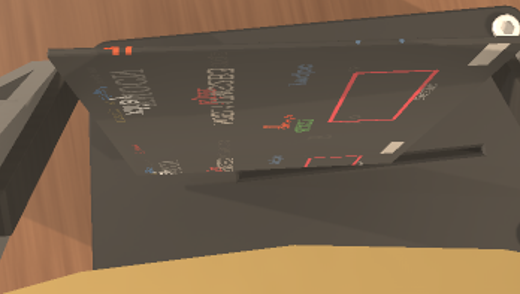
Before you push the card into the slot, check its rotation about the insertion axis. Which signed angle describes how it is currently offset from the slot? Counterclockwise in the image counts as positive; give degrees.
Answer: -3.0°
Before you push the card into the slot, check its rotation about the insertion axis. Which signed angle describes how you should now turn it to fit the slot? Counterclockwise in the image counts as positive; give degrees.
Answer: +3.0°
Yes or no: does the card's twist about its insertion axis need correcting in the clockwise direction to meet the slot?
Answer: No
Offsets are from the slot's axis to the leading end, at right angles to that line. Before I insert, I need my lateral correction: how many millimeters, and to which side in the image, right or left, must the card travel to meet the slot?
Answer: 21.1 mm, right
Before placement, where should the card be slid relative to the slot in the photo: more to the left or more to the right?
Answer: It should be slid more to the right.
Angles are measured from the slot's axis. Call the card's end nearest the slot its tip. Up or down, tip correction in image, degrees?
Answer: Up 11.9°
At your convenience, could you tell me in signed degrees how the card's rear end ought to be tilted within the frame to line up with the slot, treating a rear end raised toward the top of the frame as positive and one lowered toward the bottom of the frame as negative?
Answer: -11.9°
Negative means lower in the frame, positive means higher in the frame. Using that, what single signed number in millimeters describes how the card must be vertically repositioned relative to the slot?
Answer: +0.6 mm
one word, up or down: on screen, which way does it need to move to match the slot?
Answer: up
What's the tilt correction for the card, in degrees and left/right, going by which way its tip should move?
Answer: 2.2° right
